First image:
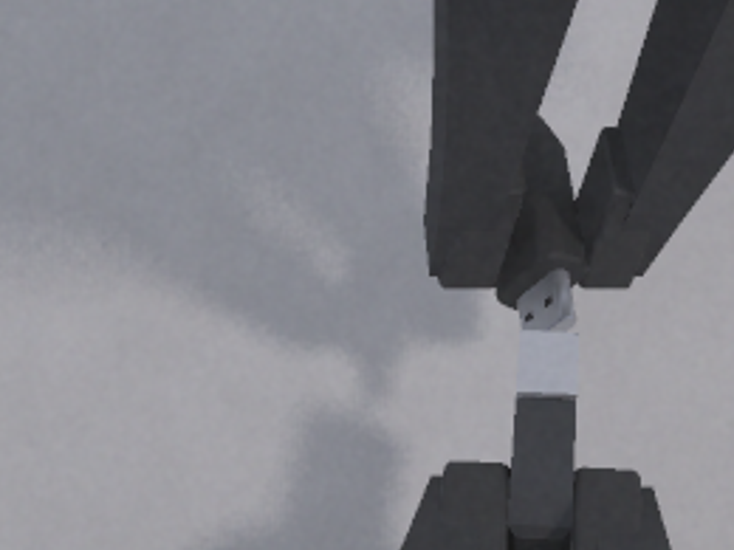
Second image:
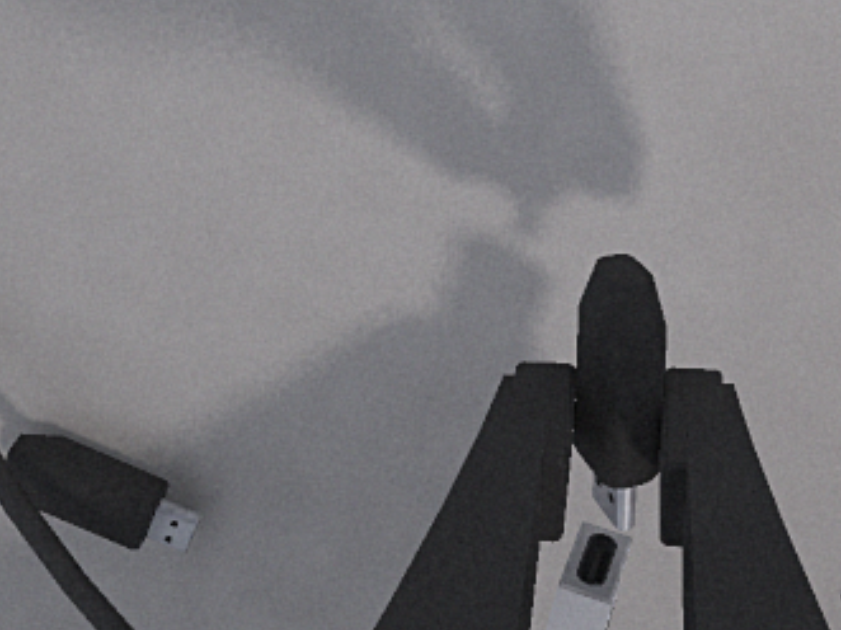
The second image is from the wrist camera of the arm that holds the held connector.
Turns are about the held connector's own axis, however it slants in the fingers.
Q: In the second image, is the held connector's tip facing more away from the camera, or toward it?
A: Away

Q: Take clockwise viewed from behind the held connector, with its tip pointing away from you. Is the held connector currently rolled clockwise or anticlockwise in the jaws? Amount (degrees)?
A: Anticlockwise, 28°
